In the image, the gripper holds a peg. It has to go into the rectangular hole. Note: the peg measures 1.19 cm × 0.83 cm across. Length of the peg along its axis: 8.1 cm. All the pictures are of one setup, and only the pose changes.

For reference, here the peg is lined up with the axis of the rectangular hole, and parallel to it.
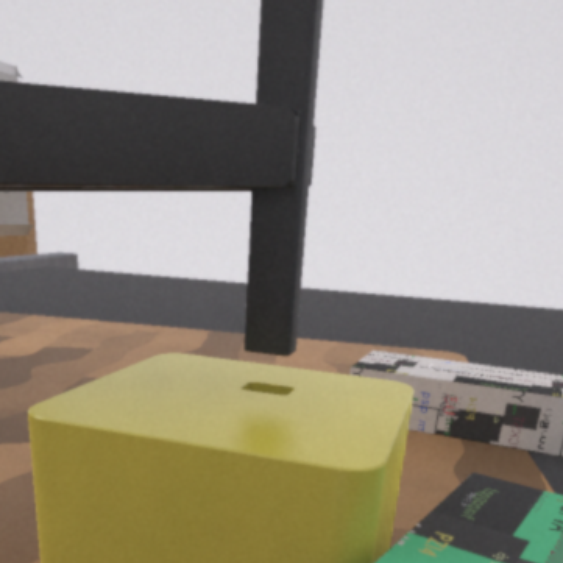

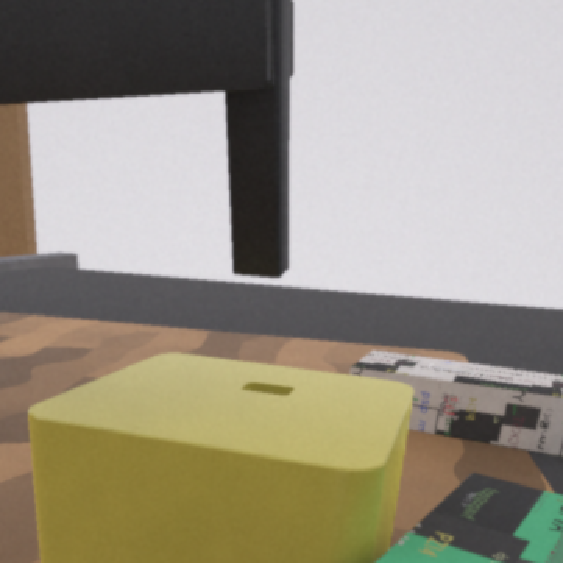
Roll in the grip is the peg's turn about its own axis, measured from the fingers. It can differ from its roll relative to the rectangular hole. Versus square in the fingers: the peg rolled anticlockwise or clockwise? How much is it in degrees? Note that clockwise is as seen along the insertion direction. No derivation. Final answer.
0.0°
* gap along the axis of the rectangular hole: 28.5 mm

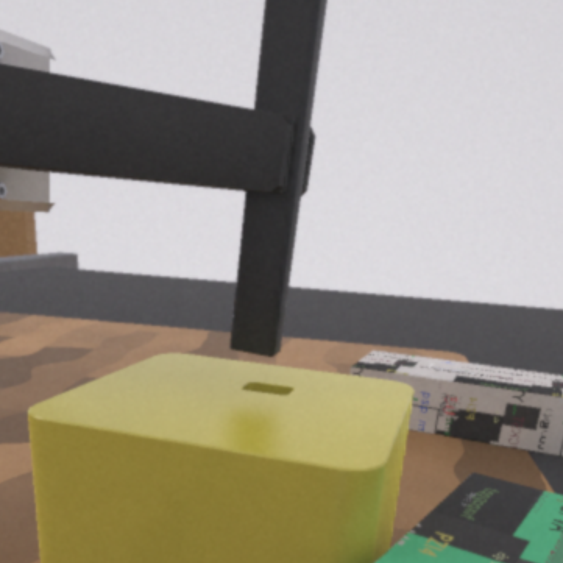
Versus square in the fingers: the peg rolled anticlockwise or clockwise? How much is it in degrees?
6.4° anticlockwise
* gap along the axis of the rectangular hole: 8.6 mm

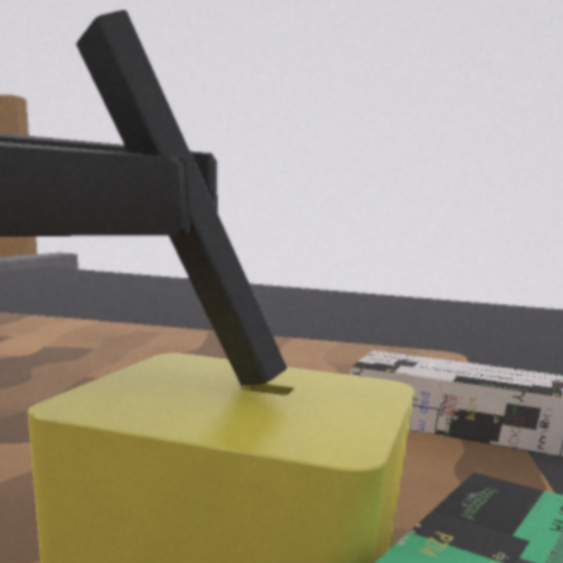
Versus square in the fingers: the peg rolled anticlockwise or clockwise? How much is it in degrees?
28.6° clockwise
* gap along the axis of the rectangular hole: 3.0 mm

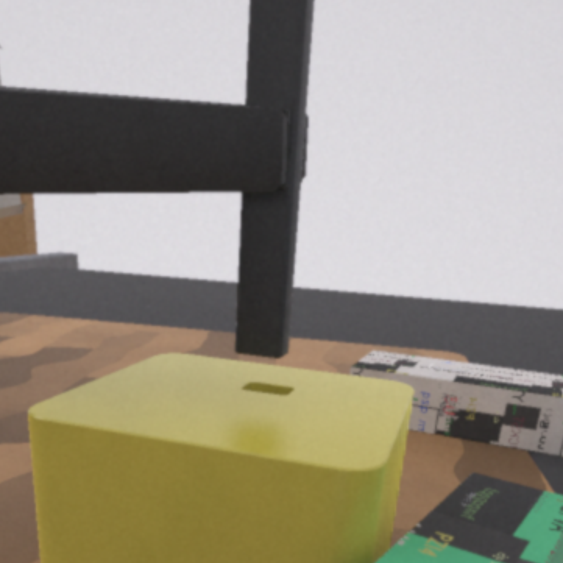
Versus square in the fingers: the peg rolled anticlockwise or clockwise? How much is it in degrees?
0.0°
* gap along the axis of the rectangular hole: 9.7 mm

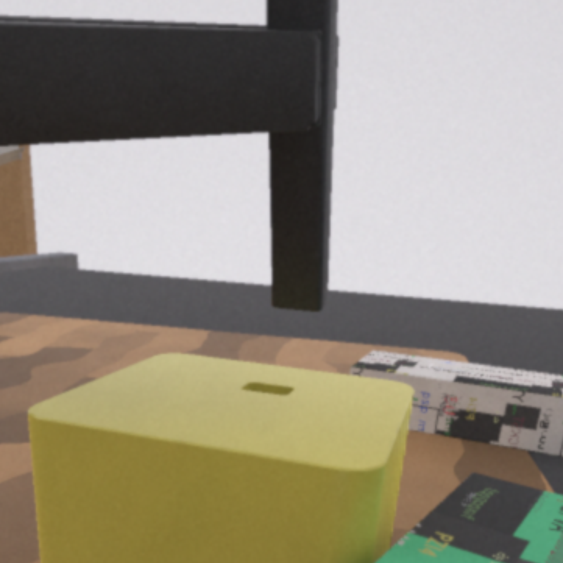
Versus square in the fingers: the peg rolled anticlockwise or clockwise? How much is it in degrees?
0.0°
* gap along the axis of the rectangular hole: 22.3 mm

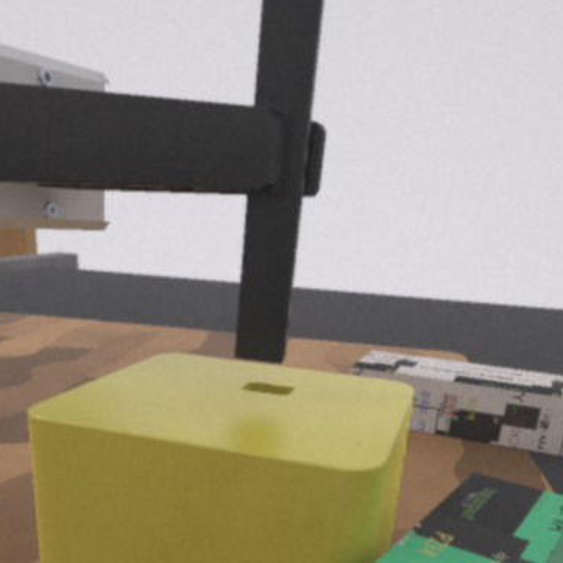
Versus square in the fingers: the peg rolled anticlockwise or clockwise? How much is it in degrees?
26.0° anticlockwise
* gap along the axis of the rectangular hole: 8.5 mm

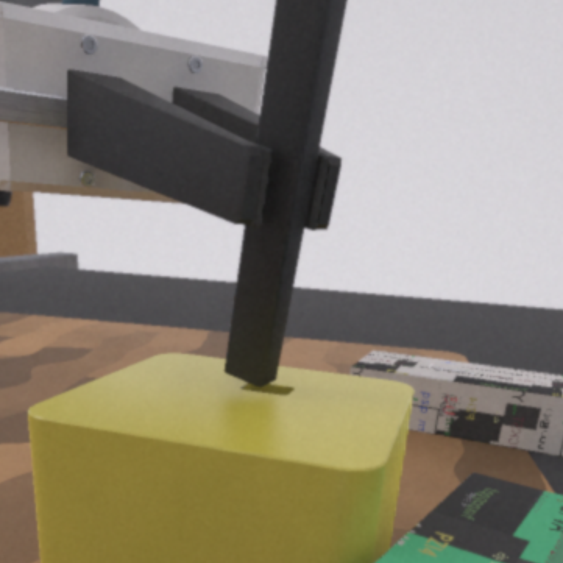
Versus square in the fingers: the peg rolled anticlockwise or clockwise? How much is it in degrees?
30.5° anticlockwise
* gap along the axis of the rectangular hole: 3.0 mm
